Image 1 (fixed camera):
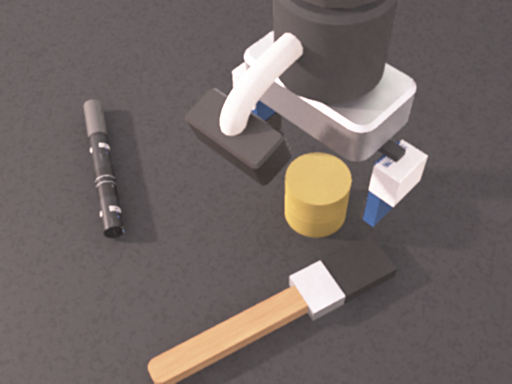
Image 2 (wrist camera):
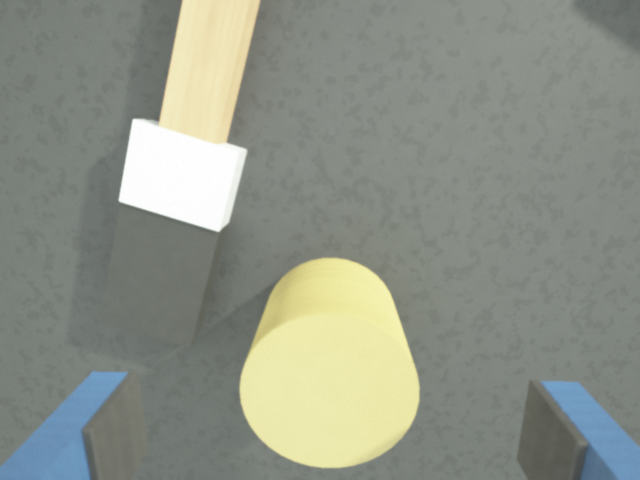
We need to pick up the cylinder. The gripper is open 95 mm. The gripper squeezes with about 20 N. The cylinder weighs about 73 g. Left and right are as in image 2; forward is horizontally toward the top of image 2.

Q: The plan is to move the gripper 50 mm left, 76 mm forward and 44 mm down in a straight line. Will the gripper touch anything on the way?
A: No
